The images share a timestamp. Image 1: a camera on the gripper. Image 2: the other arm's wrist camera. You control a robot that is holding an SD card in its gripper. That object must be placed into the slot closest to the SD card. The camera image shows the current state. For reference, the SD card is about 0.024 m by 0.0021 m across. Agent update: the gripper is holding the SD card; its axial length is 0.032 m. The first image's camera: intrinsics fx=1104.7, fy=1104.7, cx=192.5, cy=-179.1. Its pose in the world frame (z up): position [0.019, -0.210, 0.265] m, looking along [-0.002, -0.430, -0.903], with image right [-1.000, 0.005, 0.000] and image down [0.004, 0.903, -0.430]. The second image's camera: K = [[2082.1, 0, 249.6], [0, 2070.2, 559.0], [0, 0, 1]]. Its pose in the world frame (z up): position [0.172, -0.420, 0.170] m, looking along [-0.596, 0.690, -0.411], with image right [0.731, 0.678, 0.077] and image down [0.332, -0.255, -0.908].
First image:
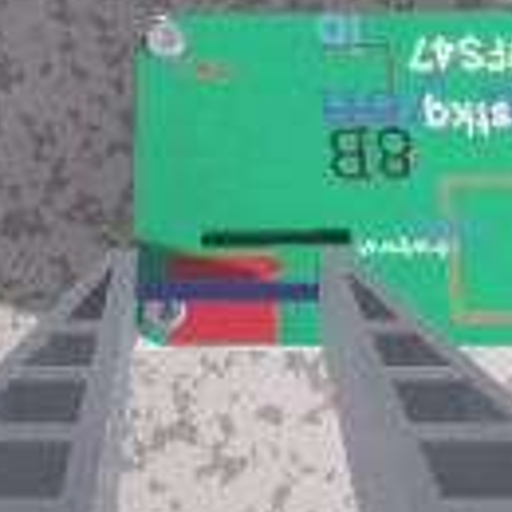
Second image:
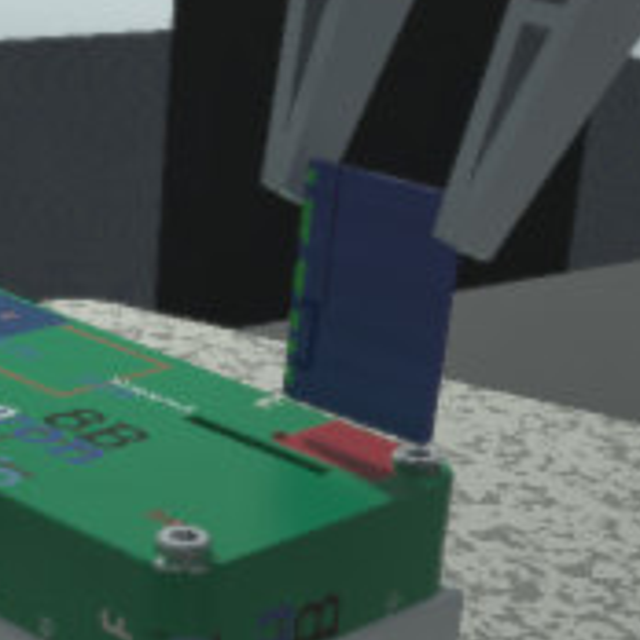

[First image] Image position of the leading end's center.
(217,287)
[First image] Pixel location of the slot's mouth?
(275,237)
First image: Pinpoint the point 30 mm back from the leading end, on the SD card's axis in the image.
(227,291)
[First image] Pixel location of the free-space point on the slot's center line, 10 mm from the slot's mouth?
(280,231)
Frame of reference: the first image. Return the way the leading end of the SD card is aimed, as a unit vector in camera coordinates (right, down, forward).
[-0.02, 0.37, 0.93]
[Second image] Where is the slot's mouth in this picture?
(256,443)
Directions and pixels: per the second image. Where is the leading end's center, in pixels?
(354,419)
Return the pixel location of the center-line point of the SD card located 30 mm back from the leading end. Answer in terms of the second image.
(384,192)
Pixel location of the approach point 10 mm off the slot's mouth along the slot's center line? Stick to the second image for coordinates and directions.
(263,372)
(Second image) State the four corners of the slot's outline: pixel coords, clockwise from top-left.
(184,418), (197,415), (332,469), (320,473)
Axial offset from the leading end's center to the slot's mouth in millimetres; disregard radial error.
4.6 mm
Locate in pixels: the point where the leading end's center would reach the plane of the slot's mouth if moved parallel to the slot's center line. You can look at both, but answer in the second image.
(351,452)
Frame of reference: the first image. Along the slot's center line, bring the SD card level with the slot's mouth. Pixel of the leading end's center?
(217,289)
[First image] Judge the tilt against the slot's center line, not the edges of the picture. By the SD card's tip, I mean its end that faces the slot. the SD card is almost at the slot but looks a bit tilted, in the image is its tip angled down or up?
its tip is angled up.
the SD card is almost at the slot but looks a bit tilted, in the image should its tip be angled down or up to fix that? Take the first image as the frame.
its tip should be angled down.
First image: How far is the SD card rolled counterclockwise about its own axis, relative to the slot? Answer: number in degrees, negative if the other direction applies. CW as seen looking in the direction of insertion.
0
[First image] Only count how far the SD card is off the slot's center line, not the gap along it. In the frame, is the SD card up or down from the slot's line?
It's down from the line in the frame.
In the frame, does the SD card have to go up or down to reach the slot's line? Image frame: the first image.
It has to go up in the frame.
